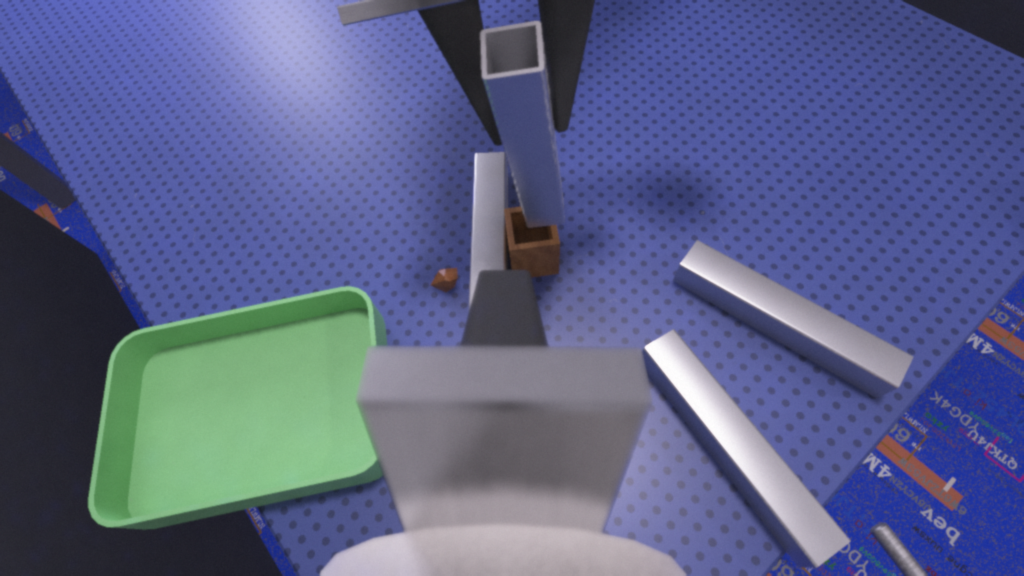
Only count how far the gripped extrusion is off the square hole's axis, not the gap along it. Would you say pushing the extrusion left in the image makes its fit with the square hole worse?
No
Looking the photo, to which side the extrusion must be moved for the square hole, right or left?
Left
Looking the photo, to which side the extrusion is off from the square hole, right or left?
Right
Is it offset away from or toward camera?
Away
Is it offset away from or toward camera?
Away
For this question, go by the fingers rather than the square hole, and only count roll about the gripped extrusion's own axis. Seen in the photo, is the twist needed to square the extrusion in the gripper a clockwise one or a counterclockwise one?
It's a counterclockwise twist.
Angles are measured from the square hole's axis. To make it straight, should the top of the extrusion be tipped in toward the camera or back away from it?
It should be tipped 8 degrees back away from the camera.
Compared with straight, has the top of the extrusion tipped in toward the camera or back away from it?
It has tipped 8 degrees in toward the camera.
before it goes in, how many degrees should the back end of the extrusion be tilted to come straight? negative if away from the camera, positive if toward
-8°
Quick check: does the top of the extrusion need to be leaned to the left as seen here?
No.
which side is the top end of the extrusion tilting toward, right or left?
left
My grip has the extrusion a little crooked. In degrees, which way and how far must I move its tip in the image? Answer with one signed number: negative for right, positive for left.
5°
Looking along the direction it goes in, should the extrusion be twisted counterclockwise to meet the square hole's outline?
Yes.
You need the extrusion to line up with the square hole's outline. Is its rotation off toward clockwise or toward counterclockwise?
It's off toward clockwise.
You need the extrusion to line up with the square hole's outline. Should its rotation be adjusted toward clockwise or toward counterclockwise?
It should be adjusted toward counterclockwise.
